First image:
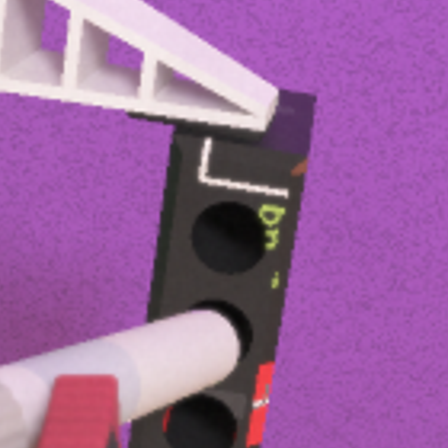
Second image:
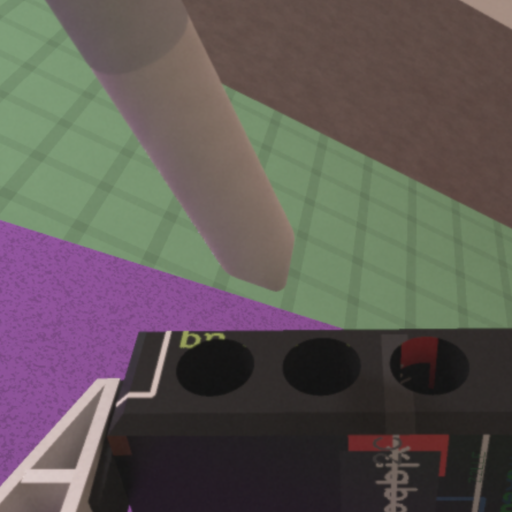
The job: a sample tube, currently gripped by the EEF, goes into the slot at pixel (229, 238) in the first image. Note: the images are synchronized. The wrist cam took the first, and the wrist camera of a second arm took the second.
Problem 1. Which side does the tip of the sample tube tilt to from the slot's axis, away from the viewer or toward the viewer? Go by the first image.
away

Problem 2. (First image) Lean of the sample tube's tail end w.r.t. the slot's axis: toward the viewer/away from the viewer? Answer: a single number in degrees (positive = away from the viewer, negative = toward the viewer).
-12

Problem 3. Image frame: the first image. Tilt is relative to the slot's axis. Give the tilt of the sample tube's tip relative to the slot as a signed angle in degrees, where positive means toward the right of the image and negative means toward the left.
+17°

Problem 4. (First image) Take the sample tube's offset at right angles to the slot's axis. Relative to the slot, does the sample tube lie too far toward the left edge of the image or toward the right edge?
It lies too far toward the right edge.

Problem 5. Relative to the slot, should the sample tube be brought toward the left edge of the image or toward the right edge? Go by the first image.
It should be brought toward the left edge.

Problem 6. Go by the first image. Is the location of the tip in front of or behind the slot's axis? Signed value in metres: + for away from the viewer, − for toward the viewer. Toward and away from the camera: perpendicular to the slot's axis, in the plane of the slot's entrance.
0.0104

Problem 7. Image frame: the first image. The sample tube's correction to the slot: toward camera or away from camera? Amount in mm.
Toward camera, 10.4 mm.
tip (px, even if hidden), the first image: (225, 339)
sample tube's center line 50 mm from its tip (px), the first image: (85, 390)
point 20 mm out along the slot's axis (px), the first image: (217, 283)
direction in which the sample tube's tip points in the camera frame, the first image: [0.31, 0.01, 0.95]
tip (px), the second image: (277, 283)
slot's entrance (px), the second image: (215, 366)
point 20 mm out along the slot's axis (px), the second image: (197, 266)
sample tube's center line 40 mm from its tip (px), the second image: (161, 79)
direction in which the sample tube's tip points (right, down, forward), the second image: [0.26, 0.56, 0.79]
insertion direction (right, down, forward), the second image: [0.04, 0.79, 0.62]
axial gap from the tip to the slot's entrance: 0.0149 m
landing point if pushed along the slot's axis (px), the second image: (284, 355)
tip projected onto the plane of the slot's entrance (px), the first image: (233, 302)
